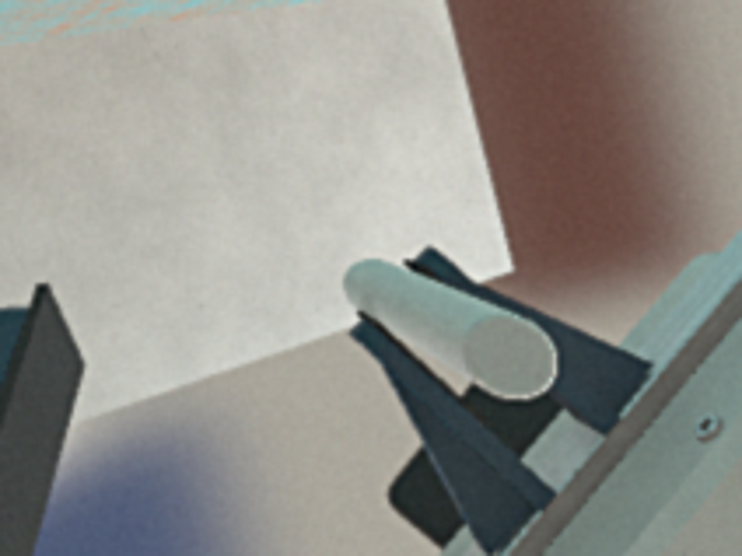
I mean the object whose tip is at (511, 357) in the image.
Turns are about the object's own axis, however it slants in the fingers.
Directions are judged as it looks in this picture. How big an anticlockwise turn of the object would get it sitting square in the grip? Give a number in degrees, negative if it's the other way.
-14.5

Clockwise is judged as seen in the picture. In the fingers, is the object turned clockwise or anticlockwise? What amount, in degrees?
Anticlockwise, 14.5 deg

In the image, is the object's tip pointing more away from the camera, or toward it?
Toward
